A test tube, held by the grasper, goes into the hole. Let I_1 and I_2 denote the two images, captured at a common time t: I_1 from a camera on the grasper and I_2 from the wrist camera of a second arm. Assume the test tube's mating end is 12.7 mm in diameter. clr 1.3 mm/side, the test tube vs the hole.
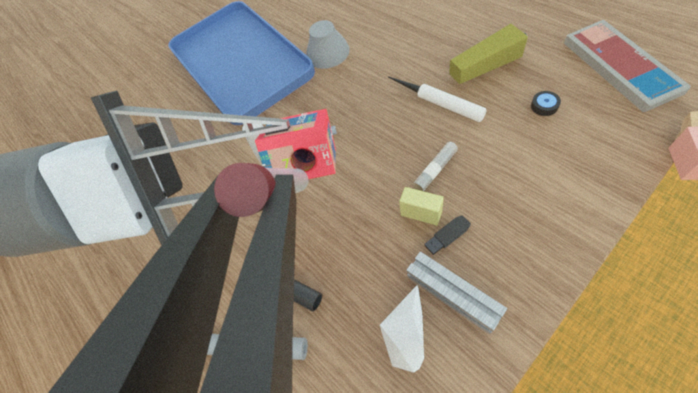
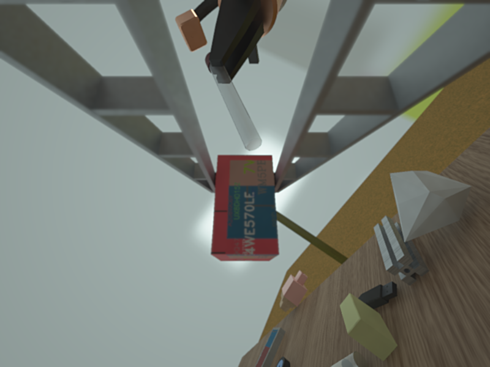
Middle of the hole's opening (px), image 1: x=302, y=161
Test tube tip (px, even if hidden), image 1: x=297, y=180
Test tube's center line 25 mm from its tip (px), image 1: x=289, y=181
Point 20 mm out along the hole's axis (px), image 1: x=299, y=172
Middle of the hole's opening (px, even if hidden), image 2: x=249, y=174
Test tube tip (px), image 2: x=254, y=145
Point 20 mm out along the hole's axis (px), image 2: x=249, y=149
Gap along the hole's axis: 21.8 mm
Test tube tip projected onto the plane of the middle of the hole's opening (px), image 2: x=254, y=173
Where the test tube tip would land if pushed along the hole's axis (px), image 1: x=300, y=167

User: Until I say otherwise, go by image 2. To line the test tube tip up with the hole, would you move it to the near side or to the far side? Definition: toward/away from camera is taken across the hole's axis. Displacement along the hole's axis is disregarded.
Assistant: Far side

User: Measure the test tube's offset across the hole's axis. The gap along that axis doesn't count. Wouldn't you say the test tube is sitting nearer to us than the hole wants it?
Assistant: Yes

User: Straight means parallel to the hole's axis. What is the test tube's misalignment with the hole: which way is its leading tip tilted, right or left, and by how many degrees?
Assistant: Right, 20 degrees

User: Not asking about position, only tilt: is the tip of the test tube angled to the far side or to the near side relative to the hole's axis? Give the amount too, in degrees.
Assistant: 1° to the near side
